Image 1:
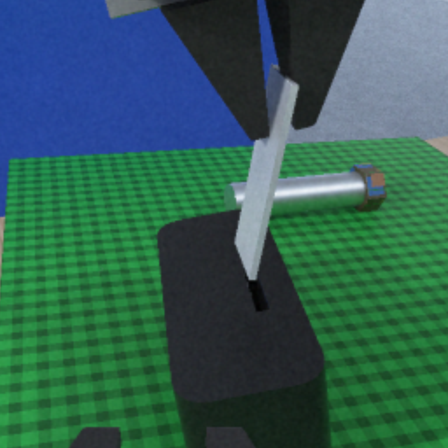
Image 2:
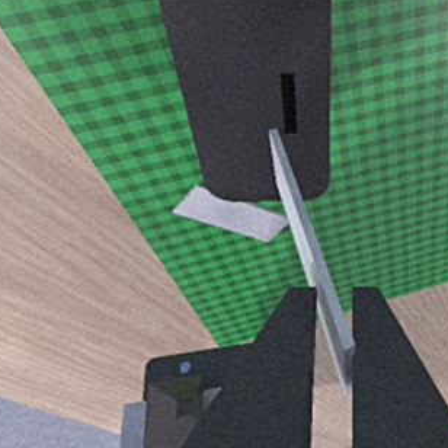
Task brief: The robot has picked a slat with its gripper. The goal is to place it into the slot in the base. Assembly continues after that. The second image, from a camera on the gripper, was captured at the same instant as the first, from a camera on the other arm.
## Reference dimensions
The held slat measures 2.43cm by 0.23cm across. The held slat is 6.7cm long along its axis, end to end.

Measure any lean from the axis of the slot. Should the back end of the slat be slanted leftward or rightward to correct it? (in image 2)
It should be slanted leftward.

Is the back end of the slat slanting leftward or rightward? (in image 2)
It slants rightward.

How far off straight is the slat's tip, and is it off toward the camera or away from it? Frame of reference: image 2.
3°, away from the camera

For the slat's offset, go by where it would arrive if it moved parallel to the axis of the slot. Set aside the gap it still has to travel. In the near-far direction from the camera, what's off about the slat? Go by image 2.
It's too far from the camera.

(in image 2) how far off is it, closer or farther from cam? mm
farther, 7.2 mm

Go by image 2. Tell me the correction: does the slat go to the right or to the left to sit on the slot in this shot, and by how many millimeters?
To the right, 2.5 millimeters

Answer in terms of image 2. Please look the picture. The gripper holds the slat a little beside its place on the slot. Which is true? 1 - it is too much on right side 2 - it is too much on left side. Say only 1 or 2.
2

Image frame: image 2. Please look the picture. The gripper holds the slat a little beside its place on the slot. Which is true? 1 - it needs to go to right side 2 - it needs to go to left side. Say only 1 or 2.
1
